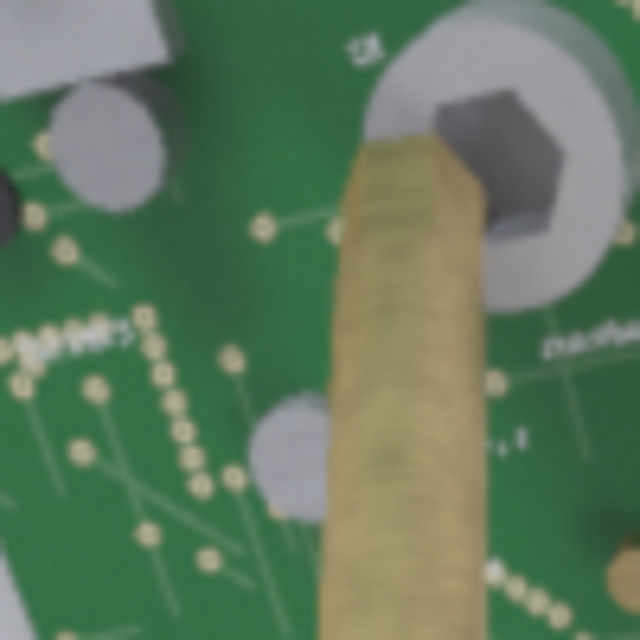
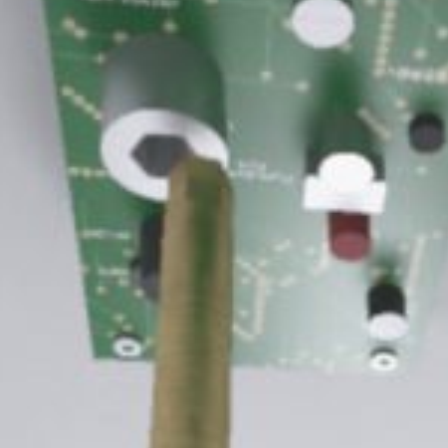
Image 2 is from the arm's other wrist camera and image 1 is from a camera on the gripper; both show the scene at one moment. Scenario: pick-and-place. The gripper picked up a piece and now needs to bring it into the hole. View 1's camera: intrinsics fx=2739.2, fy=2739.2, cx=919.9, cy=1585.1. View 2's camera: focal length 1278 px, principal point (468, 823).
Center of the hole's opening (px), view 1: (493, 169)
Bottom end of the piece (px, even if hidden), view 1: (412, 192)
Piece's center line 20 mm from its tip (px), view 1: (408, 416)
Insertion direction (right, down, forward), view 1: [0.02, -0.59, 0.81]
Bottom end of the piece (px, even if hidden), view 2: (201, 181)
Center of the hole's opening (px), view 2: (165, 157)
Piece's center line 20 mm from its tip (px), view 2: (197, 286)
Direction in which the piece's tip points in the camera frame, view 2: [-0.09, -0.83, 0.55]
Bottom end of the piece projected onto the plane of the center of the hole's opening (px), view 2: (201, 161)
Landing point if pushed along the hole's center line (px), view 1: (421, 183)

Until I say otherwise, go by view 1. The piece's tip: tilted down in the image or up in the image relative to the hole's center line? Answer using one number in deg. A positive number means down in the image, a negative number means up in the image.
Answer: -20

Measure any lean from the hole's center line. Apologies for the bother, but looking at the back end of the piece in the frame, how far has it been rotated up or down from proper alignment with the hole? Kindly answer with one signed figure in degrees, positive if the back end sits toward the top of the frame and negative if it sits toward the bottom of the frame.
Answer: -20°

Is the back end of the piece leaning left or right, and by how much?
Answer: Right, 6°

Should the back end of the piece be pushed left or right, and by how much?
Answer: Left, 6°

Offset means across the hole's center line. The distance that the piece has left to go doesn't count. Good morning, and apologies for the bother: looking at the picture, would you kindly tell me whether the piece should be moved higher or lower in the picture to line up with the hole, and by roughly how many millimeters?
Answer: Higher, by 1 mm

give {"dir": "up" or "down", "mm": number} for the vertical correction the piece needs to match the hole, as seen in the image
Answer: {"dir": "up", "mm": 1}
